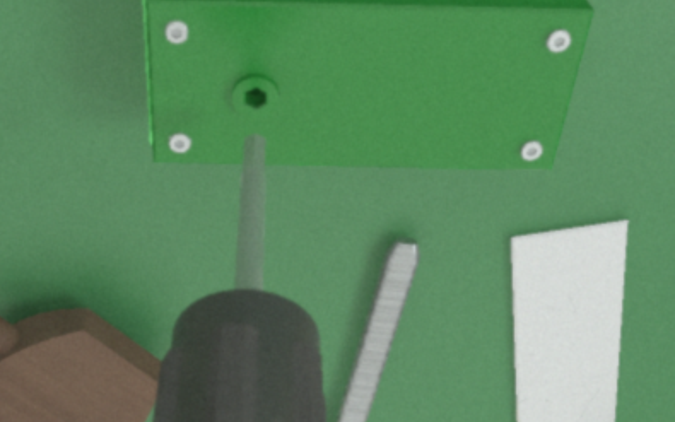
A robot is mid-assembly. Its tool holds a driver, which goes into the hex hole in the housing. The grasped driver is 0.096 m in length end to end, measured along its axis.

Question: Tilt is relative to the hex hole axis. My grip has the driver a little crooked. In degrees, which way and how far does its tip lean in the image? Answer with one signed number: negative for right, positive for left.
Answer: -2°
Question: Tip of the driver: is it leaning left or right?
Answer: Right.
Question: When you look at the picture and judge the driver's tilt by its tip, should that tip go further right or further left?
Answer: The tip should go further left.
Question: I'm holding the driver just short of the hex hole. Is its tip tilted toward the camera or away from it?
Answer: Toward the camera.
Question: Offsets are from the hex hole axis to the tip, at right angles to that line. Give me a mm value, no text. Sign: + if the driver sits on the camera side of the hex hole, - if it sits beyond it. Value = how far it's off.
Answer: -2
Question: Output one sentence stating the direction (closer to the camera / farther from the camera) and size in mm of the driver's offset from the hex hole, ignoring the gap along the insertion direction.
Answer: The driver is 2 mm farther from the camera.
